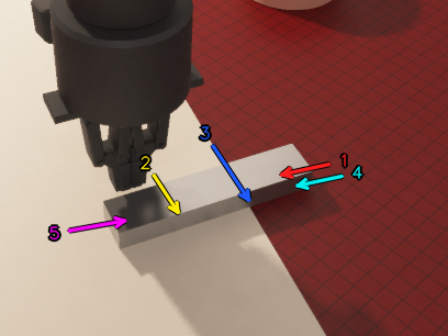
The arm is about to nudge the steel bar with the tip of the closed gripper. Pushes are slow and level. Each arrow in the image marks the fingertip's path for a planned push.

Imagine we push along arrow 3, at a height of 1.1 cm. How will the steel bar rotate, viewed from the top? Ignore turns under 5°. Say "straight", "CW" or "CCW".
CW

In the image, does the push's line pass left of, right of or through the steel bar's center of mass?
Right of it

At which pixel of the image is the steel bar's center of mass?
[210, 193]

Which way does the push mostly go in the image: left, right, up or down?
down

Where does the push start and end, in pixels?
From [213, 146] to [248, 199]
